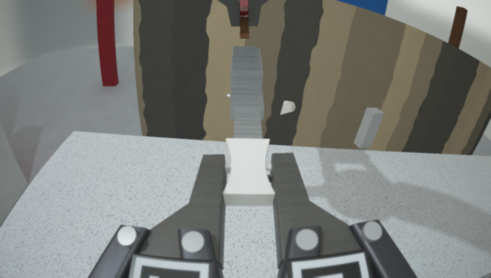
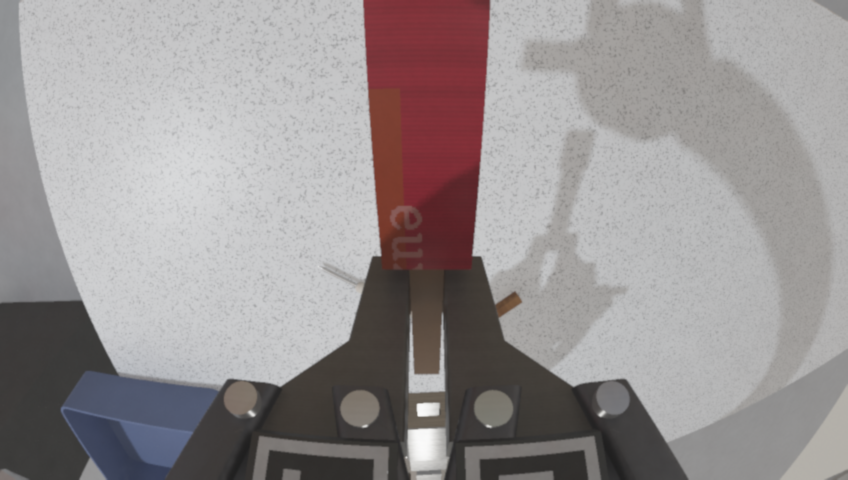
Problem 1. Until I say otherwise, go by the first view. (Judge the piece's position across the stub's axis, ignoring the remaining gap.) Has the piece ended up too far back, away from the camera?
Yes
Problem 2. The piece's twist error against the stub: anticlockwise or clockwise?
The twist error is clockwise.
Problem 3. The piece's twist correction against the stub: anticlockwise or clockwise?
The twist correction is anticlockwise.
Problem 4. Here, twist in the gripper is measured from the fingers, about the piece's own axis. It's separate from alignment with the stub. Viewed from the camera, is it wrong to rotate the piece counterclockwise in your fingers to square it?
No
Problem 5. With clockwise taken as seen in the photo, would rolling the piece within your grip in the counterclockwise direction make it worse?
No
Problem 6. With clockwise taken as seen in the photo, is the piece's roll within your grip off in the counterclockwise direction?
No
